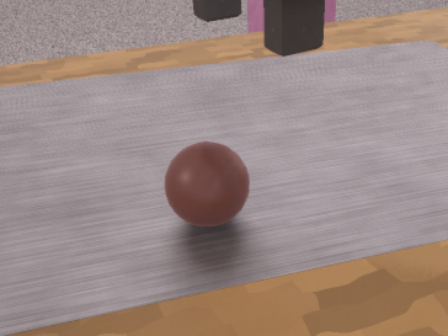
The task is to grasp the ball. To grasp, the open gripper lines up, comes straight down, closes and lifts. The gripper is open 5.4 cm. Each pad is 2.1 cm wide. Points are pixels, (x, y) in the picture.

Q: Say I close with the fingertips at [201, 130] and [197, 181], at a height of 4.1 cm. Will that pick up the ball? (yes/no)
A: no
